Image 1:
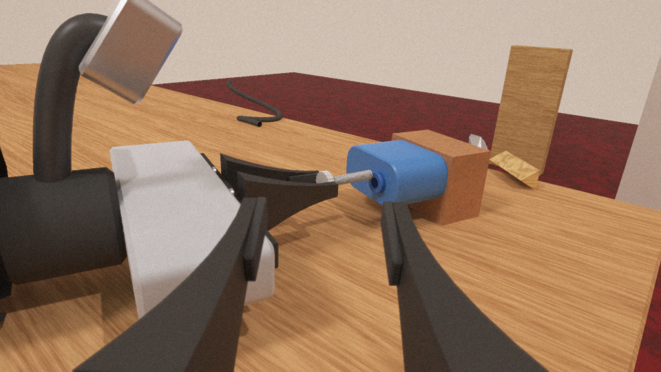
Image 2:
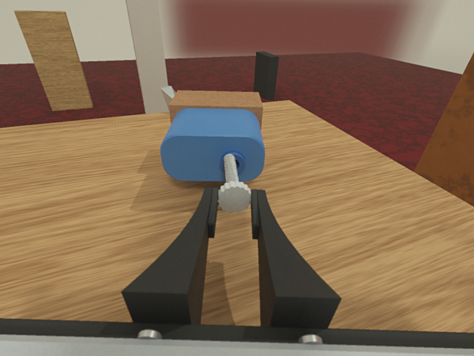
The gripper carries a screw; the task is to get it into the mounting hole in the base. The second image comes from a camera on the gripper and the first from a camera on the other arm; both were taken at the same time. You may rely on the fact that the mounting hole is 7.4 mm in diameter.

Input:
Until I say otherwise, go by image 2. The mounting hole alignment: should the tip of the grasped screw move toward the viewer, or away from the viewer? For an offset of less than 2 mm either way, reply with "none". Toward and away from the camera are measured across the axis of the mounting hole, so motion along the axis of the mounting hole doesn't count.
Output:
Away

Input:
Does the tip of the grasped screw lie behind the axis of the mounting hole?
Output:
No

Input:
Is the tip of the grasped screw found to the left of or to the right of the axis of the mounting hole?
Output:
Left

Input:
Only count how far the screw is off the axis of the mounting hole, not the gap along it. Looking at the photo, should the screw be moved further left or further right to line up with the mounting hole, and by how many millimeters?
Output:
Further right, 1.9 mm

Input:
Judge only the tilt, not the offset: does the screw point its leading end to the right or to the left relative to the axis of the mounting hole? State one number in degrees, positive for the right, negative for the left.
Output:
-4
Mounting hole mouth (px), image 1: (374, 183)
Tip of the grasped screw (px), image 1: (369, 174)
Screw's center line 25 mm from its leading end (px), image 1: (337, 180)
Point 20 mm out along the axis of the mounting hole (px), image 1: (347, 187)
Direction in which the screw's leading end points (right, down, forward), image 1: [0.83, -0.17, 0.53]
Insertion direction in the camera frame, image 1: [0.87, -0.15, 0.47]
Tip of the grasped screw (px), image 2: (229, 158)
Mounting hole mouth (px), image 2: (232, 164)
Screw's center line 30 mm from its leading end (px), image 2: (233, 192)
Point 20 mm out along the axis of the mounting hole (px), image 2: (233, 185)
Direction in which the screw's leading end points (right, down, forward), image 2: [-0.09, -0.56, 0.82]
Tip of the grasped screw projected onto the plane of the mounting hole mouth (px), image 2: (229, 155)
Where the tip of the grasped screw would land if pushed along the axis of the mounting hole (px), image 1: (373, 173)
